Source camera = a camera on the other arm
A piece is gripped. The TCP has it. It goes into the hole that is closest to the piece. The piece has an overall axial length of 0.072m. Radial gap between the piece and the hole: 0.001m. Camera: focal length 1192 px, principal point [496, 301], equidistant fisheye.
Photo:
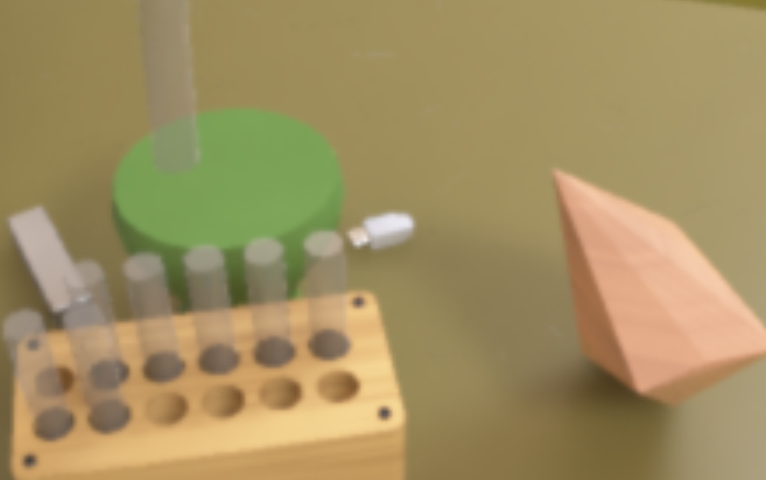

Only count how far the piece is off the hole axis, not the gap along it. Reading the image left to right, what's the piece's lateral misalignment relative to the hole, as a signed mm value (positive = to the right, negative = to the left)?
-2.5 mm
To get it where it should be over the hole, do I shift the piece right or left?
right
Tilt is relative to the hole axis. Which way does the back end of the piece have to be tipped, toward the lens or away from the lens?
Toward the lens
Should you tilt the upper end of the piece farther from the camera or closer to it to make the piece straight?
closer
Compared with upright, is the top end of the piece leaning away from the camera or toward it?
away
